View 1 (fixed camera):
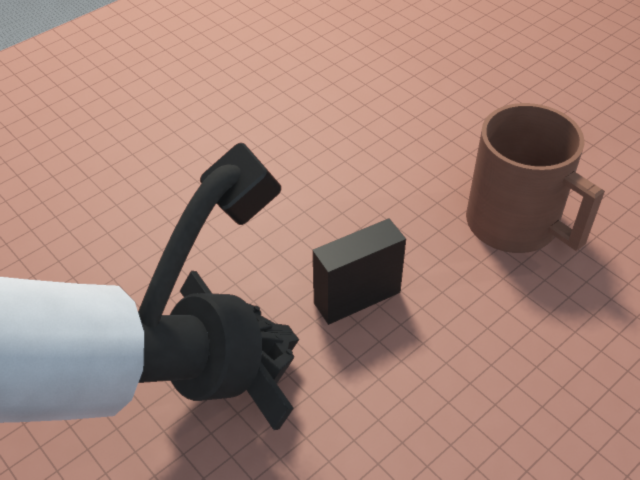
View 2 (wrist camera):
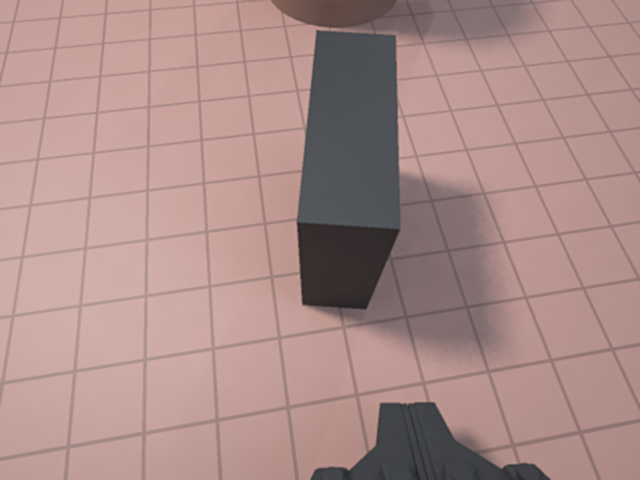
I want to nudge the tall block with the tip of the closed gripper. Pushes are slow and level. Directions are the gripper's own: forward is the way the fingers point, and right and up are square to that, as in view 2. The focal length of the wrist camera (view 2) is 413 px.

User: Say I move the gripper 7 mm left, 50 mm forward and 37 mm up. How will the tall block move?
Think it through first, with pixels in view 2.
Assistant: The push goes from [403, 429] to [365, 235].
In view 2, it goes mostly up.
The center of mass is at [344, 184]. Projected to the push's height, it's at [340, 209].
The push's line passes right of the center of mass.
Pushing up, right of the center of mass, turns it counterclockwise.
Answer: It slides, and turns counterclockwise by about 5° (seen from above).
